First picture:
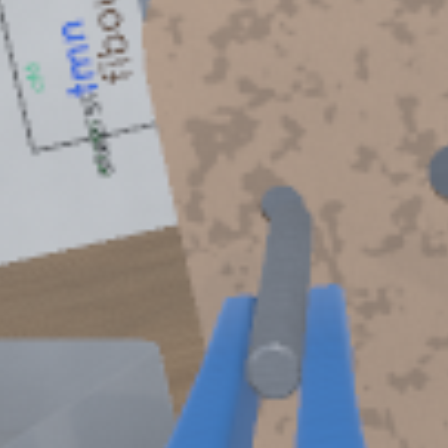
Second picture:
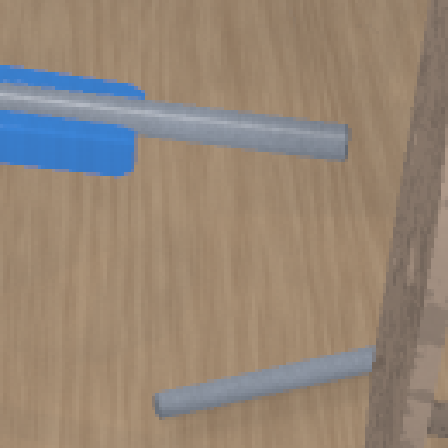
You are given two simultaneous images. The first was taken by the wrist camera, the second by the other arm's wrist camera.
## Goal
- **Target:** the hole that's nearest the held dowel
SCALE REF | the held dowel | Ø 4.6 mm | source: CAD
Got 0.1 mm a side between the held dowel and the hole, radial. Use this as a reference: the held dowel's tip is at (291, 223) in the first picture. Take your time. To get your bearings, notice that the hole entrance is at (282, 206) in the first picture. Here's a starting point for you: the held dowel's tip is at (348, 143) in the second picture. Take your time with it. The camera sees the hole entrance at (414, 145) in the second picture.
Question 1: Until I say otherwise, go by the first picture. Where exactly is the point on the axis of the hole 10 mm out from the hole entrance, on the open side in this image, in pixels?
(278, 230)
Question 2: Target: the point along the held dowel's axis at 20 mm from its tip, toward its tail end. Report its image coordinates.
(285, 276)
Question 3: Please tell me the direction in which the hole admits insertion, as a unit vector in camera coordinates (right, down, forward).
[0.08, -0.16, 0.98]
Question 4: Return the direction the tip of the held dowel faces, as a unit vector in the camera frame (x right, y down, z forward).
[0.07, -0.16, 0.98]
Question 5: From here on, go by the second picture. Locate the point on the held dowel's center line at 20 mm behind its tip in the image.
(188, 123)
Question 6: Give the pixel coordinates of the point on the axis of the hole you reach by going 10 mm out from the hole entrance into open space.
(333, 134)
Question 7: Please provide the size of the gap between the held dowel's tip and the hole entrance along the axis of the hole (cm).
0.81
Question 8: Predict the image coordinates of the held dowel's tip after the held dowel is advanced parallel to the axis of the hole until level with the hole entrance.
(414, 151)
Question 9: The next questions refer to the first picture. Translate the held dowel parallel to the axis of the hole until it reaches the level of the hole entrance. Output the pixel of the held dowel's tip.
(293, 204)
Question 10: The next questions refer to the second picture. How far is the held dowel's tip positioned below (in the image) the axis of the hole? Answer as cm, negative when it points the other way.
+0.08
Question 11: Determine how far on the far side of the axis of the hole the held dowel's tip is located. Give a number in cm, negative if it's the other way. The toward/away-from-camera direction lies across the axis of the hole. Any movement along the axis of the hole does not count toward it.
-0.10
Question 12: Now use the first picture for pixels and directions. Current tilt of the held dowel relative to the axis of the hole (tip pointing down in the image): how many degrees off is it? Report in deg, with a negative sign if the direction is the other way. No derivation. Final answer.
0
